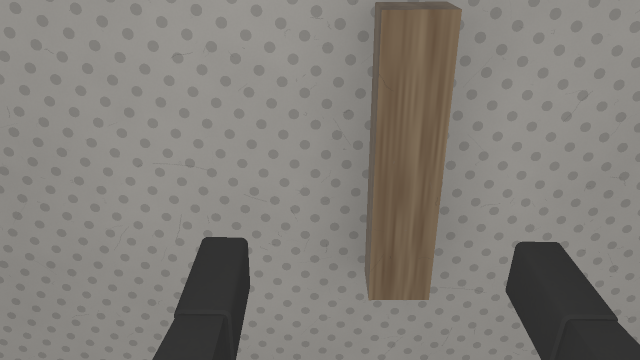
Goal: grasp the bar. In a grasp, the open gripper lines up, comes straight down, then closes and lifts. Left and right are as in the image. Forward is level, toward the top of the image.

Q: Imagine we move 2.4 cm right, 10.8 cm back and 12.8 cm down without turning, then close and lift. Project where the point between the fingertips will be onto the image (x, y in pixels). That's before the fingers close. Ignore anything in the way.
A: [388, 288]

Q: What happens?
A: It's held firmly, and lifts cleanly.
